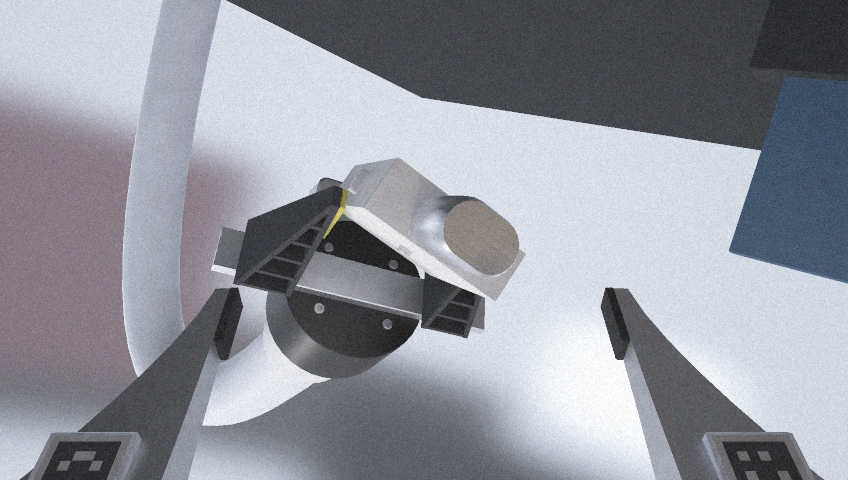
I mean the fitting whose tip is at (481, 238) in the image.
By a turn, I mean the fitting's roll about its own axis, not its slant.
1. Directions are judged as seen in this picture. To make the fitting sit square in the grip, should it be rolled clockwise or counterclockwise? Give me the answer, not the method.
Counterclockwise
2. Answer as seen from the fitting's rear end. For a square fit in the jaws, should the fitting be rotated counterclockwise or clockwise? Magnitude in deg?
19 degrees clockwise
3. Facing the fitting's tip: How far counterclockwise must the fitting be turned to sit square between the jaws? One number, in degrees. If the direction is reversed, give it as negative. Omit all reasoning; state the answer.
19
